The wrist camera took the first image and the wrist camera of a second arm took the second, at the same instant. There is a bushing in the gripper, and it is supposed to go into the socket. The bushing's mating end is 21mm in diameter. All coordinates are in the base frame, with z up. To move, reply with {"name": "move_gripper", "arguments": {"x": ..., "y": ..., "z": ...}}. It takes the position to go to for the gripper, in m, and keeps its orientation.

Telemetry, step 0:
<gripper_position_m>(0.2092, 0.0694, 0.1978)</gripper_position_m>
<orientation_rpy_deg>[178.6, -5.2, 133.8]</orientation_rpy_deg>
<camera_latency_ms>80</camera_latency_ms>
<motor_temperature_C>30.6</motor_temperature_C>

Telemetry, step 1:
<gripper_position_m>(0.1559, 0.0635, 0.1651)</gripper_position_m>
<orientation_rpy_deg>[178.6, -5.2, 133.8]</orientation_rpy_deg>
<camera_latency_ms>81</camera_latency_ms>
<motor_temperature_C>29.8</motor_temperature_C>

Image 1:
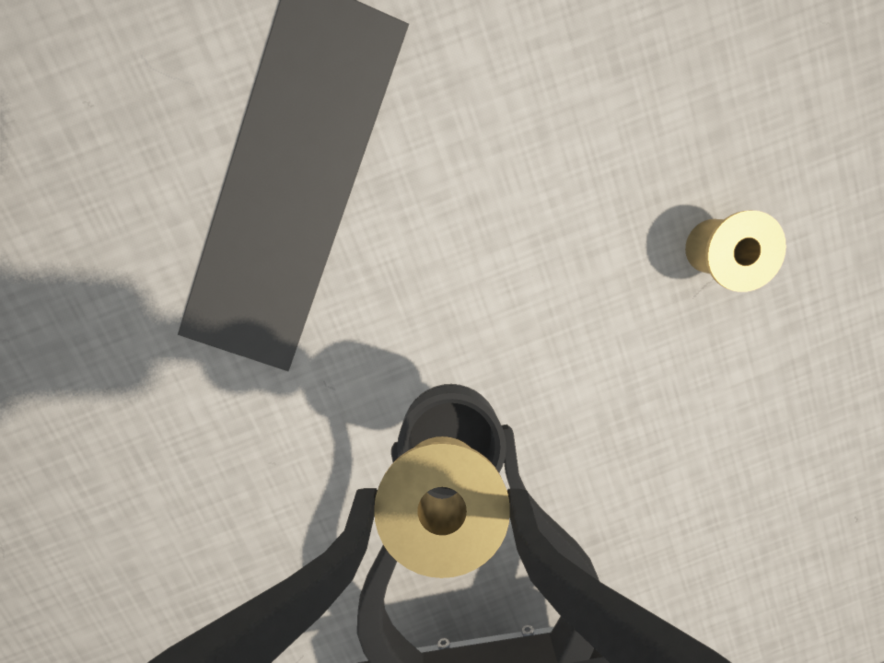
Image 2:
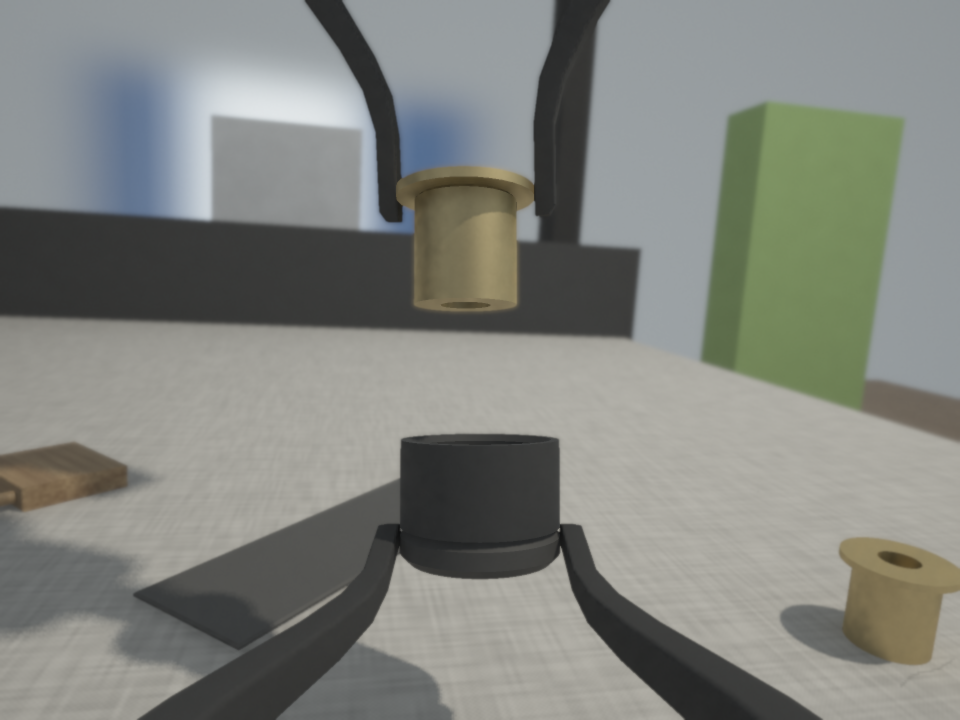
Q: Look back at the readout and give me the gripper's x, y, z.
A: (0.1559, 0.0635, 0.1651)

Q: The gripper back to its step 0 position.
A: {"name": "move_gripper", "arguments": {"x": 0.2092, "y": 0.0694, "z": 0.1978}}

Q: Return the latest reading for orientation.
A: [178.6, -5.2, 133.8]

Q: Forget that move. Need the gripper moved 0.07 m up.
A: {"name": "move_gripper", "arguments": {"x": 0.1559, "y": 0.0635, "z": 0.2351}}
